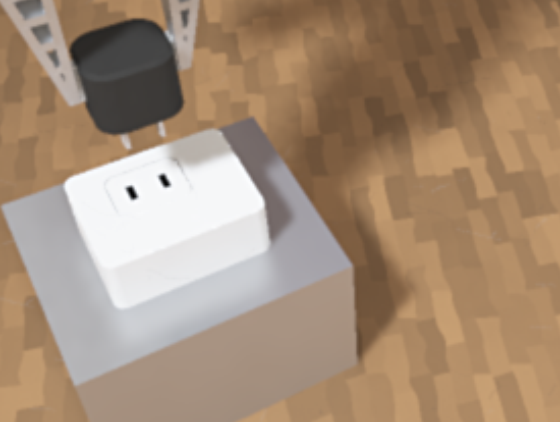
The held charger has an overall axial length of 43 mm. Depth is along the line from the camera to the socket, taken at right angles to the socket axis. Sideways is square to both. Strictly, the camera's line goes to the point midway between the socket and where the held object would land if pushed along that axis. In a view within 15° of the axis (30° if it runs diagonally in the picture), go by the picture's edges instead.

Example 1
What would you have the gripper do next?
Shift the held charger 2.7 mm to the left and 2.1 mm away from the viewer. Then slide it straight in.
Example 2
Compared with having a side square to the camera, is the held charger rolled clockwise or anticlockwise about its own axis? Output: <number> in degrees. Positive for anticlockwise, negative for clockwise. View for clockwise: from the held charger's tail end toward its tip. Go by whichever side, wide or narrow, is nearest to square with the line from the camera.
10
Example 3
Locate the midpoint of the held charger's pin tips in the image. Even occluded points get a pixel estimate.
[143, 137]
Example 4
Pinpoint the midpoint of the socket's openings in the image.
[148, 186]
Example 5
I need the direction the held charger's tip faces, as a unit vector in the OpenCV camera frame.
[-0.05, 0.68, 0.73]
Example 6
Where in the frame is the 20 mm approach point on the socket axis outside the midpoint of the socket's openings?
[138, 149]
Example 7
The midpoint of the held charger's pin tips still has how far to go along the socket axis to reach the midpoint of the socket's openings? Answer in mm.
27.2 mm
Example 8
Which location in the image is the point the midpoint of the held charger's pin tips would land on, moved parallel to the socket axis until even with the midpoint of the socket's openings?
[156, 188]
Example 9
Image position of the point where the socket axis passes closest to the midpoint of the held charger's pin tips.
[135, 135]
